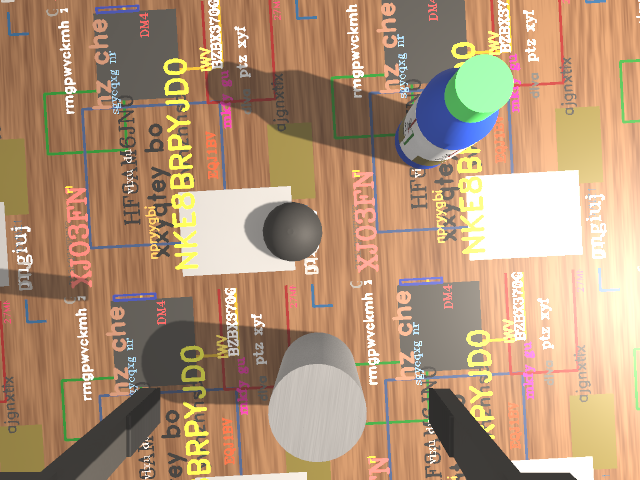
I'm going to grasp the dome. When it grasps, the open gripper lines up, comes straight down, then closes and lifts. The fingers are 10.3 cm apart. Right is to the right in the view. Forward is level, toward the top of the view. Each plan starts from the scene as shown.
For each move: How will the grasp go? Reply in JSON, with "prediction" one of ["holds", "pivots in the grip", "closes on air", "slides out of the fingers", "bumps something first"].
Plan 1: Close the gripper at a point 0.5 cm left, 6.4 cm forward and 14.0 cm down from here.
{"prediction": "slides out of the fingers"}
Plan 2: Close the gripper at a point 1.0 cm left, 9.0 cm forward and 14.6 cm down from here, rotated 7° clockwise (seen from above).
{"prediction": "slides out of the fingers"}
